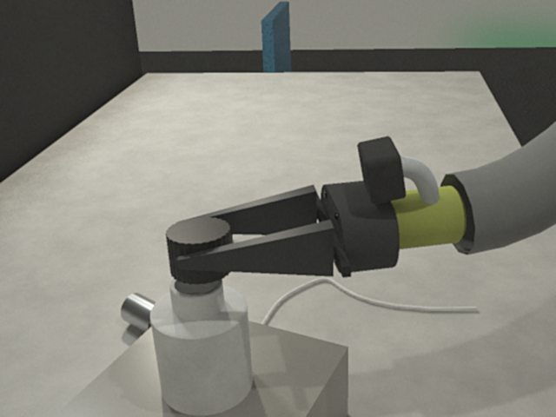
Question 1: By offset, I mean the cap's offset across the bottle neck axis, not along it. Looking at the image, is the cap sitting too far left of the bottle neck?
No
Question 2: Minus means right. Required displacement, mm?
5.2 mm
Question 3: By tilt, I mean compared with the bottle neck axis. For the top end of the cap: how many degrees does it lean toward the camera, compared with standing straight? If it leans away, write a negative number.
-3°
